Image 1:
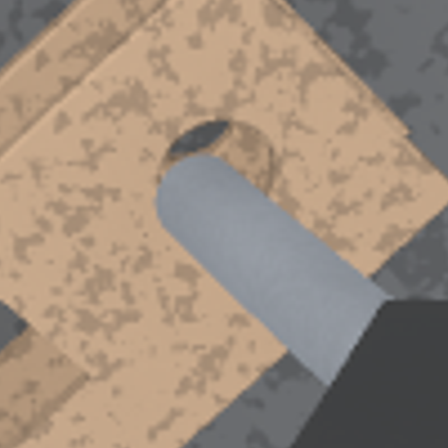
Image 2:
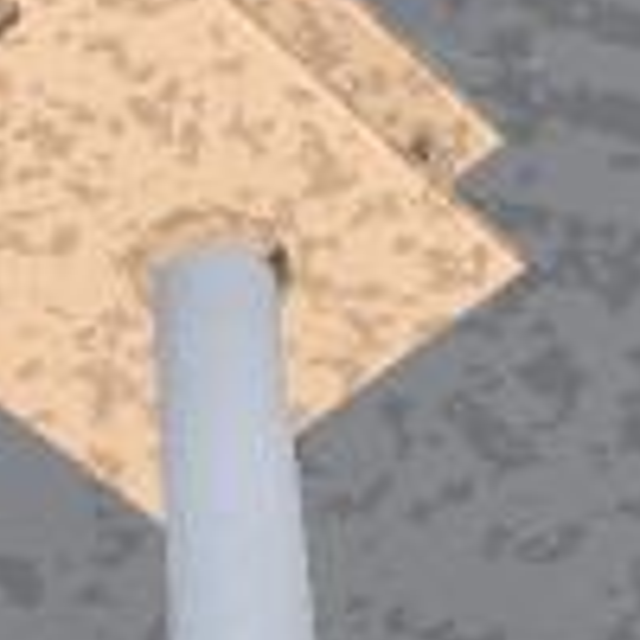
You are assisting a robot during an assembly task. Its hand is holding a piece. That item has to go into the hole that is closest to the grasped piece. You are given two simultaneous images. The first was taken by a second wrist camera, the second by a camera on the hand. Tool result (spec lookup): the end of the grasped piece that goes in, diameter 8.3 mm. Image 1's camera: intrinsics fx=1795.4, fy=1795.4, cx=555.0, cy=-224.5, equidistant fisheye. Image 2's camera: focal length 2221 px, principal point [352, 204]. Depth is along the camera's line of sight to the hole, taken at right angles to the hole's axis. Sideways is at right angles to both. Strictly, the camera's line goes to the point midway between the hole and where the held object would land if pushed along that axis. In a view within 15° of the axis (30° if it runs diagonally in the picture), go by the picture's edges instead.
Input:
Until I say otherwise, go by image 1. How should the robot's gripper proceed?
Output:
Tilt the piece's back end 11° left, pivoting on its tip. Move the piece 3 mm right and 2 mm farther from the camera. Then guide it straight in.
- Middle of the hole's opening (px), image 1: [219, 177]
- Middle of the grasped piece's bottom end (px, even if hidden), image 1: [193, 193]
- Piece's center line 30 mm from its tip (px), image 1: [339, 324]
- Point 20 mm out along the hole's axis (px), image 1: [270, 273]
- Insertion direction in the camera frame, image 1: [-0.38, -0.20, 0.90]
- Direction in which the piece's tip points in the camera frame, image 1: [-0.54, -0.13, 0.83]
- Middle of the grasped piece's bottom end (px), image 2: [214, 276]
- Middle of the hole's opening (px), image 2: [207, 276]
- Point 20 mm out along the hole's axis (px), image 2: [203, 471]
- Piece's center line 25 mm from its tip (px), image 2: [238, 586]
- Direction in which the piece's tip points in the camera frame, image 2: [-0.10, -0.71, 0.70]
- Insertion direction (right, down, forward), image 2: [-0.04, -0.58, 0.82]
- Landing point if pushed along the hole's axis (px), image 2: [214, 237]
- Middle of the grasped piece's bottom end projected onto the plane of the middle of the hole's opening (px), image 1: [184, 174]
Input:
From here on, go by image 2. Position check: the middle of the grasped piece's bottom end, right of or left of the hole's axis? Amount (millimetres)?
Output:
0 mm
